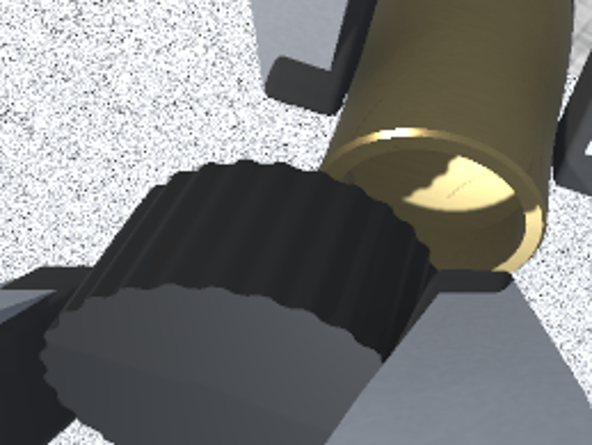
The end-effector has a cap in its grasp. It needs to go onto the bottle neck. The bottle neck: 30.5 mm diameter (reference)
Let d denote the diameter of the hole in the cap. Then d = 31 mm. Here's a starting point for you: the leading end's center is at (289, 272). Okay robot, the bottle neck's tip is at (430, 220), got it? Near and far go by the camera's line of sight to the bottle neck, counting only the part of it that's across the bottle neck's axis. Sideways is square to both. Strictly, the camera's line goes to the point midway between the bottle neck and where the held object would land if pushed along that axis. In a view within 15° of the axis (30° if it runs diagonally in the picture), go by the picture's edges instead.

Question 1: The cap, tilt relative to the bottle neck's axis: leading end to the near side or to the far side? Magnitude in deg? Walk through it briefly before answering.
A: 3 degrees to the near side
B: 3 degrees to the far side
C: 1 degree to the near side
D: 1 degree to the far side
If it were straight, the cap would be seen about 55° from end-on
It's seen about 52° from end-on
Its back end leans 55 - 52 = 3° to the near side, so its leading end points to the far side
So: B
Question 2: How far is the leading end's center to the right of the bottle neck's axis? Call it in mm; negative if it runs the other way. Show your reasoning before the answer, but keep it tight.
Leading end at (289, 272), bottle neck at (430, 220)
Gap along the axis ≈ 9.2 mm
Pushed straight on, it lands at (312, 216)
Its miss has a component of 114.2 px left
Scale that way ≈ 7.96 px/mm
Offset = 114.2 / 7.96 = 14.3 mm
So: -14.3
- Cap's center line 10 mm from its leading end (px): (259, 341)
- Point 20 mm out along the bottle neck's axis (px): (399, 353)
